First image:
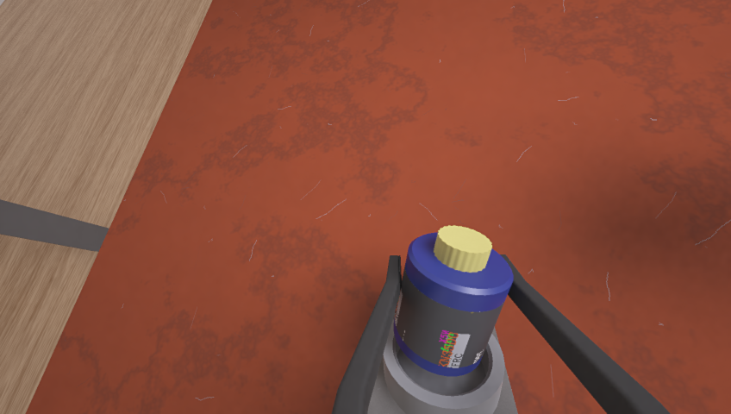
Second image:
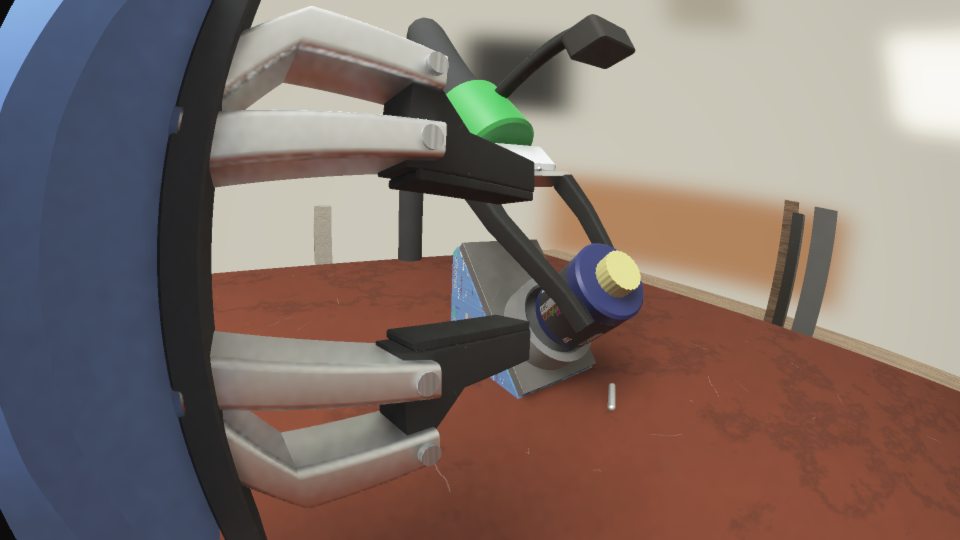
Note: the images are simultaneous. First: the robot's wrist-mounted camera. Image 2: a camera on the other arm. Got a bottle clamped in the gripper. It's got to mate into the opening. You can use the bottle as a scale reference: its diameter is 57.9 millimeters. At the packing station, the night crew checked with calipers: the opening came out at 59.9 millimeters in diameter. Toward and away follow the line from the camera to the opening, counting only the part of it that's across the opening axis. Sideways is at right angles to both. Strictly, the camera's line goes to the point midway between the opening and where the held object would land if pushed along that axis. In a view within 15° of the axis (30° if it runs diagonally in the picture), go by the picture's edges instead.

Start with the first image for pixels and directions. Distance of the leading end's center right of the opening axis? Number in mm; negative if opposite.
-3

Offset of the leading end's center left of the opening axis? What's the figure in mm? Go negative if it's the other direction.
3

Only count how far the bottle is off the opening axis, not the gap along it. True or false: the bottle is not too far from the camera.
False

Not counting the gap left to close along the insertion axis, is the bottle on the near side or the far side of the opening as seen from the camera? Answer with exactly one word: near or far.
far

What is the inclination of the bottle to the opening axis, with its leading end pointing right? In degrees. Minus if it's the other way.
-9

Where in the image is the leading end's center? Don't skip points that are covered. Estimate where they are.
(436, 335)

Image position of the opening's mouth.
(440, 346)

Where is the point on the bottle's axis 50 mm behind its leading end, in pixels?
(453, 275)

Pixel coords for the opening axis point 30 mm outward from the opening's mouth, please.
(442, 312)

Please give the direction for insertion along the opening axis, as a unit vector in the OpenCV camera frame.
[0.07, 0.91, 0.40]

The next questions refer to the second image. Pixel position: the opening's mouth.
(557, 317)

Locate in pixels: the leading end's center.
(566, 314)

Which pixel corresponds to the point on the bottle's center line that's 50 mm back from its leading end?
(601, 287)

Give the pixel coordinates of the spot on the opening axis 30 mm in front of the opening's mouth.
(580, 300)

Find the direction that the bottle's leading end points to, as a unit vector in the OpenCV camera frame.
[-0.32, 0.49, 0.81]

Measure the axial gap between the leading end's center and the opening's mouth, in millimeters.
7 mm

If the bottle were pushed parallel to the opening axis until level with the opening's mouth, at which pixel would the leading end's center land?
(561, 318)

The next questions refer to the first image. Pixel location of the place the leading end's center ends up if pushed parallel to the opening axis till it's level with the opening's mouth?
(435, 343)
